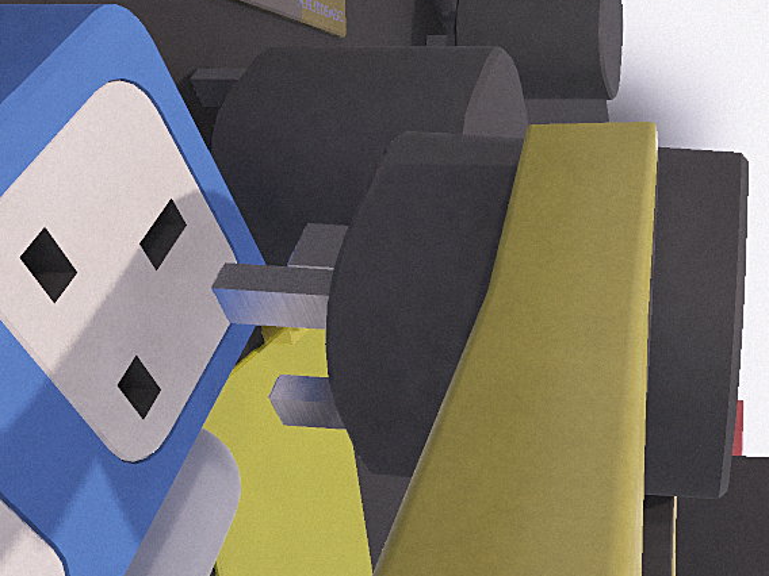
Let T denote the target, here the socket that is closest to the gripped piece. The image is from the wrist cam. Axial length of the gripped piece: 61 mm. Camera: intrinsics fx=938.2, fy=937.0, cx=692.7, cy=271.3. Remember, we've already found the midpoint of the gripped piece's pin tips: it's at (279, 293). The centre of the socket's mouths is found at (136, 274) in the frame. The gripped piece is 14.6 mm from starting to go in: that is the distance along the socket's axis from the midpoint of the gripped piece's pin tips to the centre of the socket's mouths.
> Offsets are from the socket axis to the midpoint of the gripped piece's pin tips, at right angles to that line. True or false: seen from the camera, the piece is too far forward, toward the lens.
False
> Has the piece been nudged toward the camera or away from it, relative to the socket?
Away from it
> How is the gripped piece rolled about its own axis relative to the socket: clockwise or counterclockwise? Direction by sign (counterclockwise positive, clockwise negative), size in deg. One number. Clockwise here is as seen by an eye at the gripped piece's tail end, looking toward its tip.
2
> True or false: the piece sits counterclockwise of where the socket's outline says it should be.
True.
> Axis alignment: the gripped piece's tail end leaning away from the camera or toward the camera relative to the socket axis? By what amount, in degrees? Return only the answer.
Away, 3°
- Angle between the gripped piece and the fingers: 87°
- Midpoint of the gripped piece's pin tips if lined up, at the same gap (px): (247, 276)
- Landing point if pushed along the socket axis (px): (174, 291)
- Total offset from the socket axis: 8.2 mm
